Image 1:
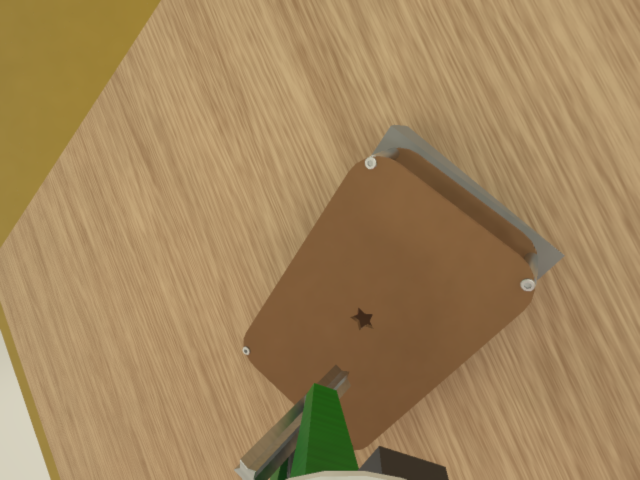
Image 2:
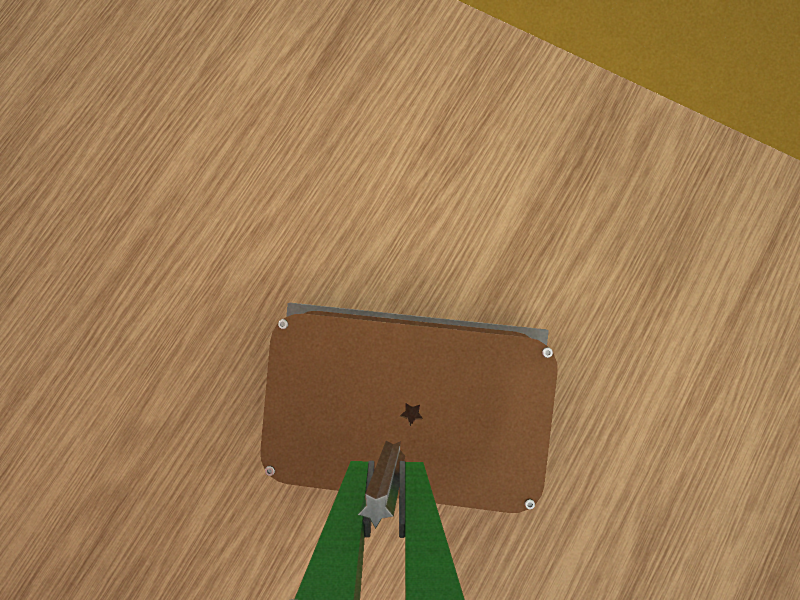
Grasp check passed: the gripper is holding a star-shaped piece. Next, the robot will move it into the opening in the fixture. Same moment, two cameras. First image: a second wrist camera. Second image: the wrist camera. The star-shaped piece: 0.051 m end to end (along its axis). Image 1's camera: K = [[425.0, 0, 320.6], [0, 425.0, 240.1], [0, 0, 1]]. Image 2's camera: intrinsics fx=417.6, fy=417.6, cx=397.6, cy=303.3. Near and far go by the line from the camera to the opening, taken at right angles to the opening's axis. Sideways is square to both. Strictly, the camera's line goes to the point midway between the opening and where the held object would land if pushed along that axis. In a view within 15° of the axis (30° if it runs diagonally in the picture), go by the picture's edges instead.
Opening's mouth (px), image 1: (362, 319)
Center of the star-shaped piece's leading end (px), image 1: (341, 376)
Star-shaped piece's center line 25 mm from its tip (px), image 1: (302, 417)
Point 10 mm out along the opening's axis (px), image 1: (353, 331)
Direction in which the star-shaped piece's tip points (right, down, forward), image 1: [0.53, -0.27, 0.80]
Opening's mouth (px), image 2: (411, 413)
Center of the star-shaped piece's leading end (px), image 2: (393, 451)
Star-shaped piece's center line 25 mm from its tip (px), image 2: (386, 474)
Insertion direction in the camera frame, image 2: [0.06, -0.04, 1.00]
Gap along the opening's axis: 27.3 mm
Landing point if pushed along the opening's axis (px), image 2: (397, 427)
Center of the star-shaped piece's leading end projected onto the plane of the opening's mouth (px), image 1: (368, 338)
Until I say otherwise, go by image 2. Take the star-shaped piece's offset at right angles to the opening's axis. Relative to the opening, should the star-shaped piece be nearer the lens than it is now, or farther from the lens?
Nearer
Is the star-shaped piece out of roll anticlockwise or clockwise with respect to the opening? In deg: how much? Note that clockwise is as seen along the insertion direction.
5 degrees anticlockwise
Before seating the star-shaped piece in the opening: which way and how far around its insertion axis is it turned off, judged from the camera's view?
counterclockwise 5°
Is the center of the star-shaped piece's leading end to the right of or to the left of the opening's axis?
Left
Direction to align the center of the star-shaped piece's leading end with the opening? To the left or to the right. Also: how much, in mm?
5.3 mm right
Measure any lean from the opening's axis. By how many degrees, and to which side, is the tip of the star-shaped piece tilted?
2° to the right
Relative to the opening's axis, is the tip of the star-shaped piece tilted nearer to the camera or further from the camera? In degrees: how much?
5 degrees further
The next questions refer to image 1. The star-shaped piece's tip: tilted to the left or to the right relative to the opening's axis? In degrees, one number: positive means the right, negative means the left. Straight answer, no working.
5
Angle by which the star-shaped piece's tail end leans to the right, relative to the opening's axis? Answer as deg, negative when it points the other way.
-5
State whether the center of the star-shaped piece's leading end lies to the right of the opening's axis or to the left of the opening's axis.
Right
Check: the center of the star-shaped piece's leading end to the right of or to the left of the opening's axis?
Right
